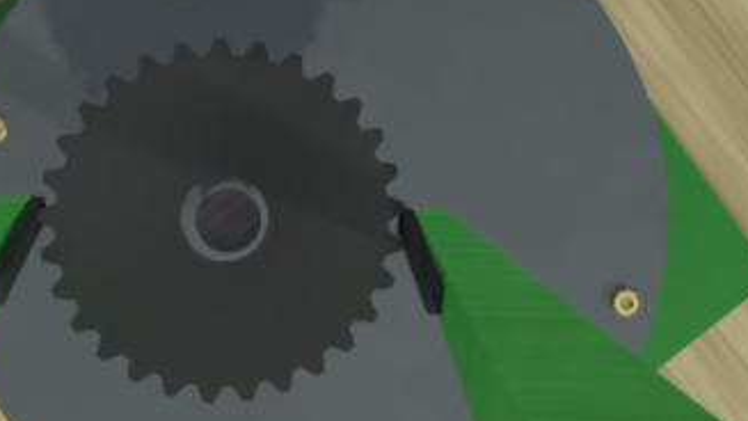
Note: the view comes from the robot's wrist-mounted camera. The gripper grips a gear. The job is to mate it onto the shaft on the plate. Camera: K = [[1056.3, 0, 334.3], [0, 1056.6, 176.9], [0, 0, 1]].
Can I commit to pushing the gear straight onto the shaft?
Yes. It's lined up and straight, so push it straight on.
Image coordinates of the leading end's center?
[224, 218]
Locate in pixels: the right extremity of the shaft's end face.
[261, 220]
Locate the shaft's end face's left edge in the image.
[195, 220]
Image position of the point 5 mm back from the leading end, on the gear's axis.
[224, 220]
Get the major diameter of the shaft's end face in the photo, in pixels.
66 px
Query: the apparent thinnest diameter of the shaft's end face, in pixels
65 px
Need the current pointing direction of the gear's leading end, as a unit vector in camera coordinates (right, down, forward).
[-0.09, -0.01, 1.00]
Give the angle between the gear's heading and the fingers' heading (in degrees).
18 degrees
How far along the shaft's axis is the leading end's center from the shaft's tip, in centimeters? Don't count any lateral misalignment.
Hard to tell when looking along the axis: roughly 0.00 to 1.10 cm. A look from the side would help.
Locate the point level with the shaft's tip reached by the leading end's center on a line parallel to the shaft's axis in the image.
[225, 216]
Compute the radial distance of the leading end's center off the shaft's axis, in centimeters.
0.09 cm
